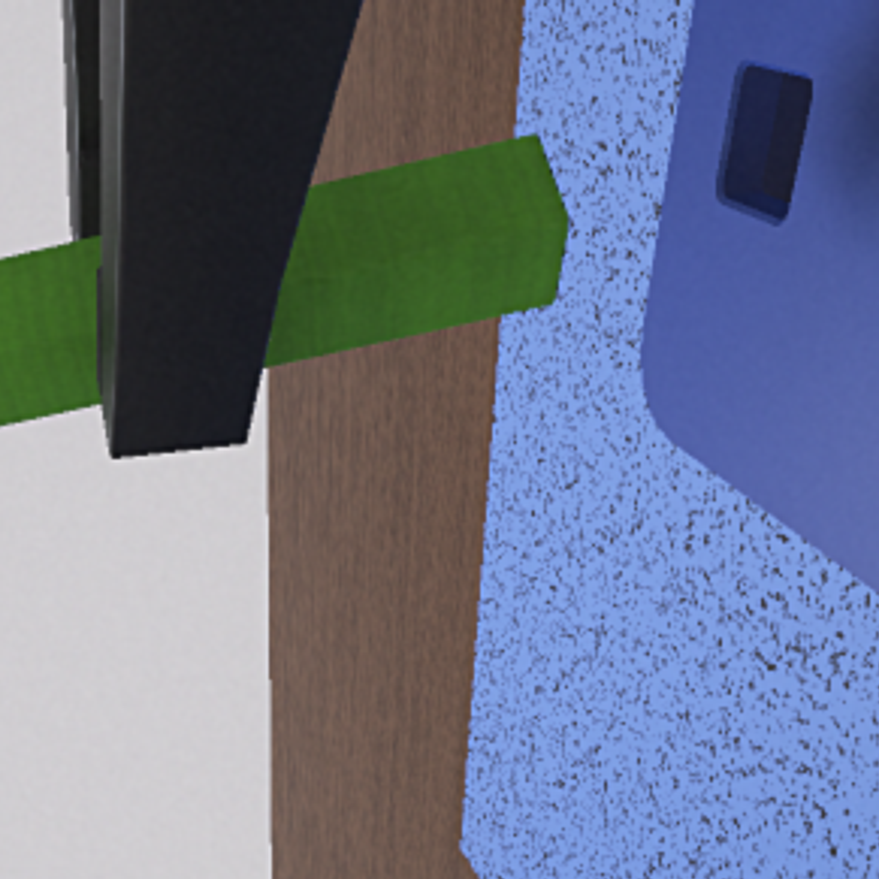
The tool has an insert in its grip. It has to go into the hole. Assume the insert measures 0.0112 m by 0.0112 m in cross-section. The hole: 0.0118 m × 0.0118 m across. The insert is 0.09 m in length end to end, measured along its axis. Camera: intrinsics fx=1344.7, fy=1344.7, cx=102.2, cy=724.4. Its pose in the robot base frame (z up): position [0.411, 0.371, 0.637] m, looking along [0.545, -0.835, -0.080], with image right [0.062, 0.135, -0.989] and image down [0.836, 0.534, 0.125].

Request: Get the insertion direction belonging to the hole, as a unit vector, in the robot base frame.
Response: [0.00, 0.00, -1.00]

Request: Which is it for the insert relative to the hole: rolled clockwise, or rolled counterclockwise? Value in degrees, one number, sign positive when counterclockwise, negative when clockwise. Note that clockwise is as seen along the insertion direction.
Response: -32

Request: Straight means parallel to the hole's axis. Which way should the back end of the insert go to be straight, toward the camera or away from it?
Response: Toward the camera, by 9°.

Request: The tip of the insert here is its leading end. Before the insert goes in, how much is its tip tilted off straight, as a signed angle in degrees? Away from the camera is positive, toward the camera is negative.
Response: -9°

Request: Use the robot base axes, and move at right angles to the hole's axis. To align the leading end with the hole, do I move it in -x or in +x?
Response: -x

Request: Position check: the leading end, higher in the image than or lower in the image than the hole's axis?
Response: Lower

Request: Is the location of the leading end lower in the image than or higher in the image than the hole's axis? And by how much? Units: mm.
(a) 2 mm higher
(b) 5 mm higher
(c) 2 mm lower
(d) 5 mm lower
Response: d

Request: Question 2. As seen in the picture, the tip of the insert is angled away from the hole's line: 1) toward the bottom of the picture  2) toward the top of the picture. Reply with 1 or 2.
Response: 2

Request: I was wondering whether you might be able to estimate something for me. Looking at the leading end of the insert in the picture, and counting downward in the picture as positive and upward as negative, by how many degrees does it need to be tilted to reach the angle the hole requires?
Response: +7°

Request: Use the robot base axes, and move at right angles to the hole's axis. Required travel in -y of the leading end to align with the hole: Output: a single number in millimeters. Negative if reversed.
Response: 2
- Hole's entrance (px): [761, 142]
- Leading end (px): [546, 220]
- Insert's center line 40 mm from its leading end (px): [116, 317]
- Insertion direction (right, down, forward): [0.99, -0.13, 0.08]
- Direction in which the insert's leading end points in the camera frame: [0.98, -0.19, -0.11]
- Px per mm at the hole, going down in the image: 11.8
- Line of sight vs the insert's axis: 75°
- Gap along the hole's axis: 21 mm
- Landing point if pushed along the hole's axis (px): [763, 198]
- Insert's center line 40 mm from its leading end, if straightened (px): [112, 263]
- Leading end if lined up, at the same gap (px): [542, 163]
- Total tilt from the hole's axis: 11°
